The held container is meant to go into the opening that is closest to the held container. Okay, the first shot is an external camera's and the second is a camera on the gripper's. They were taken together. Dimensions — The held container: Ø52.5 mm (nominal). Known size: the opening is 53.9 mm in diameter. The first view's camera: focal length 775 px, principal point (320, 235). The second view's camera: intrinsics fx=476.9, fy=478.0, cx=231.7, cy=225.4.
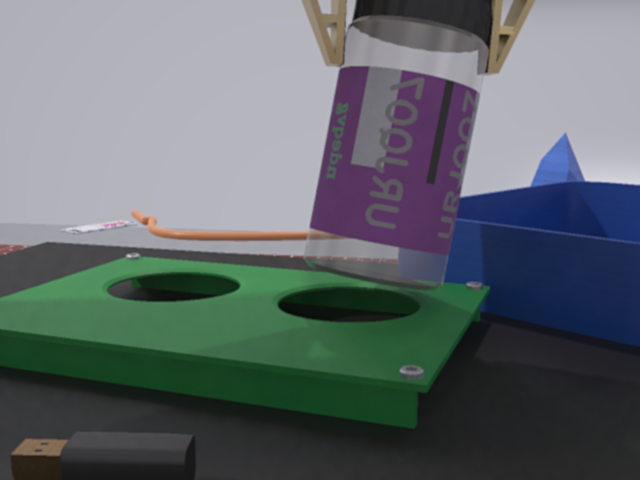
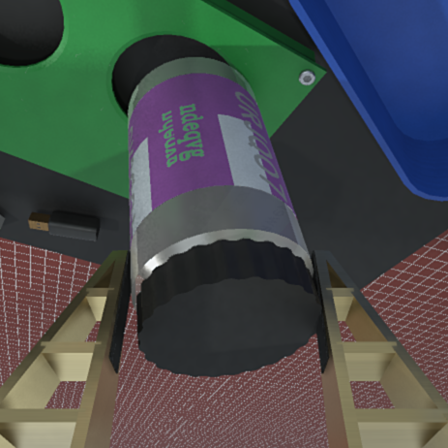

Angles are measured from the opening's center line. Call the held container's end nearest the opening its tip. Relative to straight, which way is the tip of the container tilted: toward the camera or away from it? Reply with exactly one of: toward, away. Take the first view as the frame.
toward
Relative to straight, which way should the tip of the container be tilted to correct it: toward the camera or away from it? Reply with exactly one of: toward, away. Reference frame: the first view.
away
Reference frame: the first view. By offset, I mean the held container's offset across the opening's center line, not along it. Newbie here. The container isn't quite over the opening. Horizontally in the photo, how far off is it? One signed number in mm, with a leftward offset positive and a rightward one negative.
-9 mm
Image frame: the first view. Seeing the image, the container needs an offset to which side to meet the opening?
The left
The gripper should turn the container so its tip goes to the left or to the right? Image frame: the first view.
So the tip goes to the right.
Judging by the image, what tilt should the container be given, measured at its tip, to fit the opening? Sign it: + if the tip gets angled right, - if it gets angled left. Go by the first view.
10°
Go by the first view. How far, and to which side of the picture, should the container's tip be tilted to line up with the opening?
10° to the right
